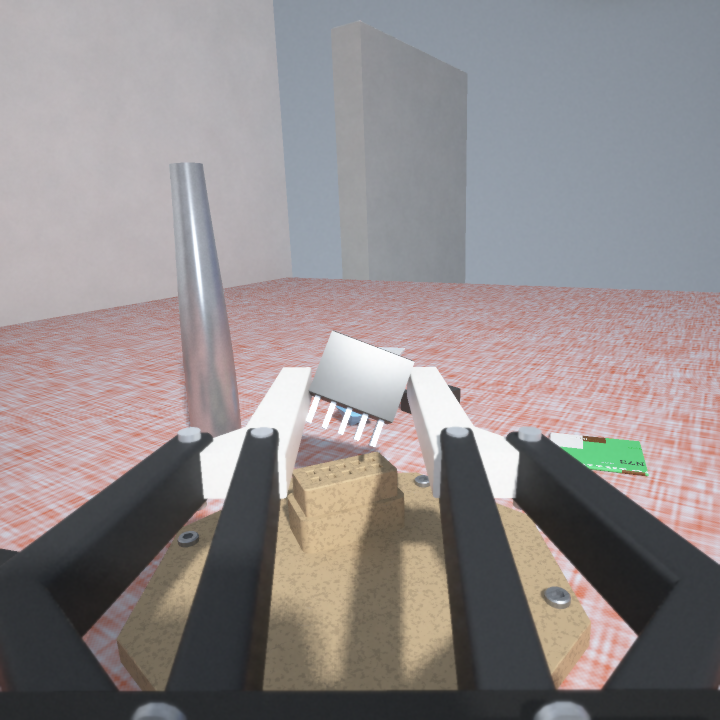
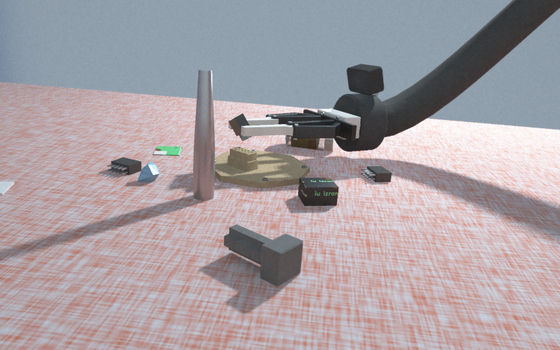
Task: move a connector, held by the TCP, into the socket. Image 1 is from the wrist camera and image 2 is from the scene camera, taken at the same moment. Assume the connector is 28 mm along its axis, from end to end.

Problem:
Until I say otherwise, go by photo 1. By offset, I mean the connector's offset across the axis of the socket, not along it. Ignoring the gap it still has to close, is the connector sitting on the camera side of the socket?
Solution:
Yes

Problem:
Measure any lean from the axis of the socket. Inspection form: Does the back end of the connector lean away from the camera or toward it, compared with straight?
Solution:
The back end leans 25° away from the camera.

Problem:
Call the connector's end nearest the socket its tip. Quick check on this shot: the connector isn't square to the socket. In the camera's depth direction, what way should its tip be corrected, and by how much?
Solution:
Away from the camera, 25°

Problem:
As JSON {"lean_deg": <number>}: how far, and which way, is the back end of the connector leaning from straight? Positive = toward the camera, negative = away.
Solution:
{"lean_deg": -25}

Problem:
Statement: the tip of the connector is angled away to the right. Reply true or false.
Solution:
false

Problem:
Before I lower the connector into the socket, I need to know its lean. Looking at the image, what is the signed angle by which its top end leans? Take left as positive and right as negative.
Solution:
-24°

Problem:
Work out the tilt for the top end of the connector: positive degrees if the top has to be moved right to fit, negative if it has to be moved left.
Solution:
-24°

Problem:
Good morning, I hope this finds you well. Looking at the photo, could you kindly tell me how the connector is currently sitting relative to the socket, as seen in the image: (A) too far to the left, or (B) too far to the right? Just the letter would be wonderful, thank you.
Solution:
A
